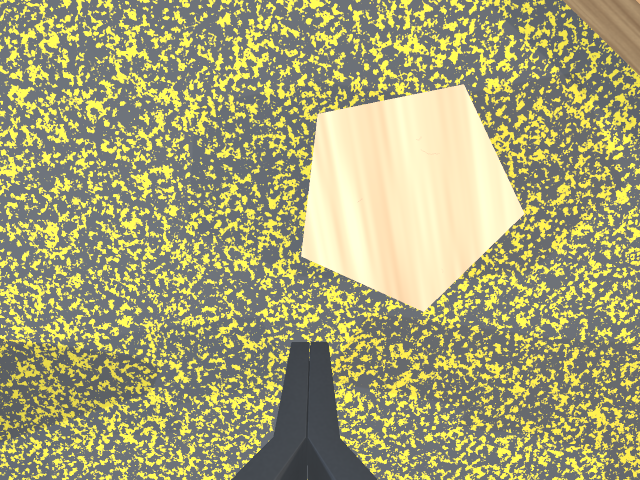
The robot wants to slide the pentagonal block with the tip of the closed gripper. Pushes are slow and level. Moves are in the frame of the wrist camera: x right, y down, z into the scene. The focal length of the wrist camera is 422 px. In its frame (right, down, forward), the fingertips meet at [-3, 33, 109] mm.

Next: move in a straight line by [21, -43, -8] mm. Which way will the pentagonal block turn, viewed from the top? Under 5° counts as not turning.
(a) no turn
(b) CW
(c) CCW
a

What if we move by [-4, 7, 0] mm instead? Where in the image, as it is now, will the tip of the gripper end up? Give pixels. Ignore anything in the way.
[293, 397]
